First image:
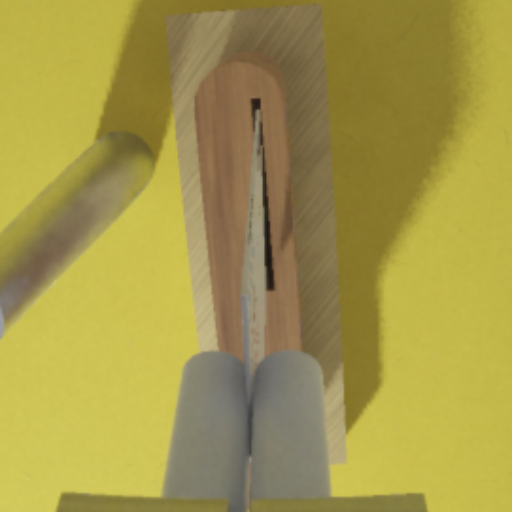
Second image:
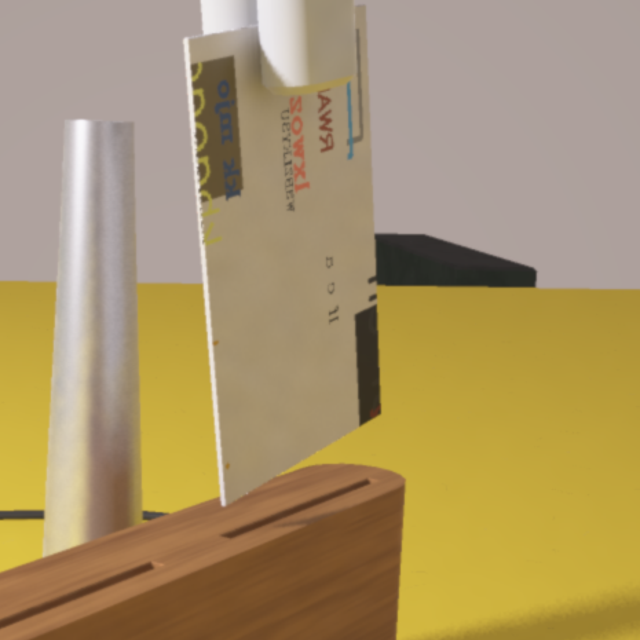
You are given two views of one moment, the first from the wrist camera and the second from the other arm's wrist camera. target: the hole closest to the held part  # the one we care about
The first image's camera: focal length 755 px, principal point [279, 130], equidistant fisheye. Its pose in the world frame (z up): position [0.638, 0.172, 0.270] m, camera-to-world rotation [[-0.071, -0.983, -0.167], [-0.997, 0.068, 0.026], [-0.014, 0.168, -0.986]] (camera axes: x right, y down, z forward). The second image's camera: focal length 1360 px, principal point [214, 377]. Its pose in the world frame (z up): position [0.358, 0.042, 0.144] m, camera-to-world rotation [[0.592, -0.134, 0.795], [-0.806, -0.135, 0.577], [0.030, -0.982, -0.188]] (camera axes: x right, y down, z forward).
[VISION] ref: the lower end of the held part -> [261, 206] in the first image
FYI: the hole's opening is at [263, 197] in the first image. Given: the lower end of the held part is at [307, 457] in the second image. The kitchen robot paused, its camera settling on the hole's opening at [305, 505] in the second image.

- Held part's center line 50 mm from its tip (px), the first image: [256, 311]
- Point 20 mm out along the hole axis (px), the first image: [260, 217]
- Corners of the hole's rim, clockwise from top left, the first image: [251, 98], [260, 97], [275, 289], [266, 290]
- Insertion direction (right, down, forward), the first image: [0.01, -0.17, 0.99]
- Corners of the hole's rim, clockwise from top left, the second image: [219, 535], [368, 478], [378, 480], [230, 538]
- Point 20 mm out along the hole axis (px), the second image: [309, 409]
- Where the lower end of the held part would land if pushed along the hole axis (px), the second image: [304, 505]
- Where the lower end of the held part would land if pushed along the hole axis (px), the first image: [262, 196]
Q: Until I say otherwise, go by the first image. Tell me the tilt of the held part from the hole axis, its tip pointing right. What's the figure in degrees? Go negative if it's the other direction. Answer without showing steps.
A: -1
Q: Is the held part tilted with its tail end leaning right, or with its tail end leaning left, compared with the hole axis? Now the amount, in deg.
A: Right, 1°
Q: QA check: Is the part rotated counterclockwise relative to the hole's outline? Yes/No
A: No
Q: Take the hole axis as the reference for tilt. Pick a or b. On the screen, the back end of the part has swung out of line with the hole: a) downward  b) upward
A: a
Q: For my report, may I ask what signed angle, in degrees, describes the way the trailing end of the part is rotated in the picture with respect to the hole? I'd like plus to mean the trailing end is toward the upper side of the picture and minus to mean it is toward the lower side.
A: -10°
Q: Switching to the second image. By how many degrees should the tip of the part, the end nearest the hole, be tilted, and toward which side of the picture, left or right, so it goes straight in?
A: 5° to the left
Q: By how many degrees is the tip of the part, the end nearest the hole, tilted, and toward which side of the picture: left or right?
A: 5° to the right
